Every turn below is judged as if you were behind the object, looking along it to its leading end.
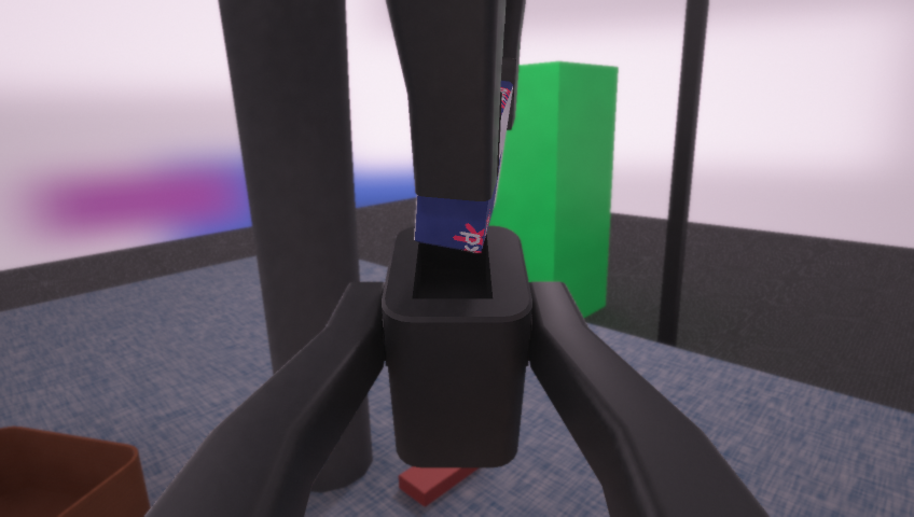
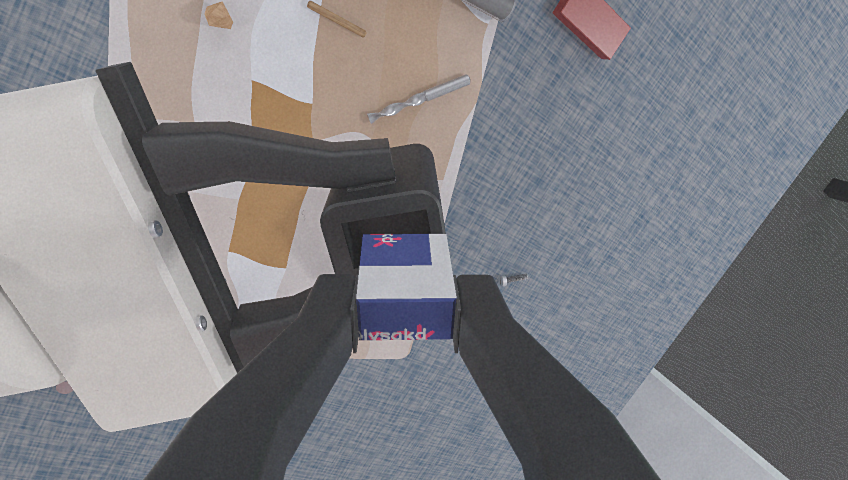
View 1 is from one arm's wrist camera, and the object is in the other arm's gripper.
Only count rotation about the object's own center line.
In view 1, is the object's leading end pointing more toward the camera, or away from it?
Away
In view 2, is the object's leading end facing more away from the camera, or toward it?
Away
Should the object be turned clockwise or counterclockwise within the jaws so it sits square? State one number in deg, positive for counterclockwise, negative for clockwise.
0
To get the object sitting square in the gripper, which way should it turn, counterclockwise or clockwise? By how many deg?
0°
